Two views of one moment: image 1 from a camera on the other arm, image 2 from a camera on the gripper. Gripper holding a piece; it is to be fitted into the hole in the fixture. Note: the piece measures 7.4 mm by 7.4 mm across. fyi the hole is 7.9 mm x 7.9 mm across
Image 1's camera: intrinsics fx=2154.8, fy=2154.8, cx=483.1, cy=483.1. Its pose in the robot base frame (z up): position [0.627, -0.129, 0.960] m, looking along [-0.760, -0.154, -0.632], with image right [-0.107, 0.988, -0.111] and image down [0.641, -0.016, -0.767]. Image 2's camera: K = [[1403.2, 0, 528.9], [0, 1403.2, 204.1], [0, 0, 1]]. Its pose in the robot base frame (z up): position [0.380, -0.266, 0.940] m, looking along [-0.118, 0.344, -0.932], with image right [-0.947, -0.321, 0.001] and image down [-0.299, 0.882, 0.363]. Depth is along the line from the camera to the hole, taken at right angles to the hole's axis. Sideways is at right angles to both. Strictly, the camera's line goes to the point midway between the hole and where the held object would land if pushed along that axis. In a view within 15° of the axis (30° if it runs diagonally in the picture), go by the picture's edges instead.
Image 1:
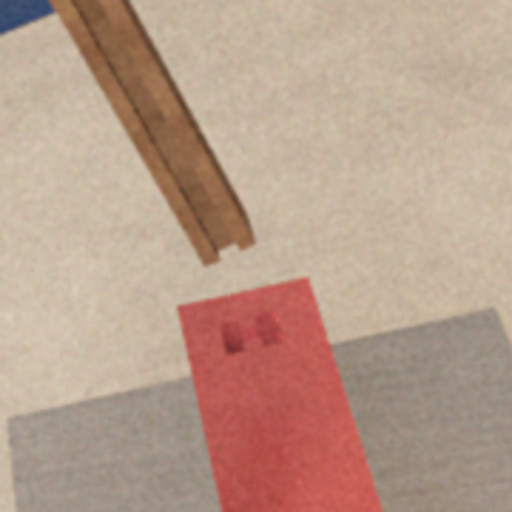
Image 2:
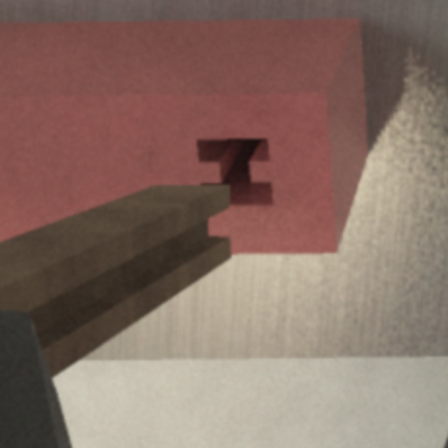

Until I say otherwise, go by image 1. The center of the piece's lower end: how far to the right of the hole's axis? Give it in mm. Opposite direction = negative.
0

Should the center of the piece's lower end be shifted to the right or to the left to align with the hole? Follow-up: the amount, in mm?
0 mm

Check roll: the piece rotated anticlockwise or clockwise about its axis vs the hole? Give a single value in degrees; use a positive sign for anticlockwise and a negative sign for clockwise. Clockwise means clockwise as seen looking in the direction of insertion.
-1

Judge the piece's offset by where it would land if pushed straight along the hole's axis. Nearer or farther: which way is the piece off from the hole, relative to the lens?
Nearer

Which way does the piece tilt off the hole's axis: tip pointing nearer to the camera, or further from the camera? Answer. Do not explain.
Further

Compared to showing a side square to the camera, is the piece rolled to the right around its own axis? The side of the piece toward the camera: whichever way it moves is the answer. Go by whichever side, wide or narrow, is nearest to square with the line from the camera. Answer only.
No
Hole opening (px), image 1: [250, 333]
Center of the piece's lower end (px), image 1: [226, 241]
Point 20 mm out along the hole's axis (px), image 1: [223, 209]
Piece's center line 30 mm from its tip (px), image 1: [123, 58]
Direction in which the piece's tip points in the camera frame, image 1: [0.34, 0.67, 0.65]
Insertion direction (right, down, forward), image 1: [0.11, 0.77, 0.63]
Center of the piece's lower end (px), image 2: [193, 221]
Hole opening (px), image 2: [235, 172]
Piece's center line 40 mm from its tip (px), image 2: [49, 294]
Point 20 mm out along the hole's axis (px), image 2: [195, 242]
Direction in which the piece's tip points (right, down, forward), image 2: [0.02, -0.12, 0.99]
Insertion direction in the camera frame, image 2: [0.00, -0.36, 0.93]
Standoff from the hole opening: 16 mm
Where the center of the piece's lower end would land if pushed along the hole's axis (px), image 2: [225, 168]
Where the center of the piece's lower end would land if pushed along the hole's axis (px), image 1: [248, 338]
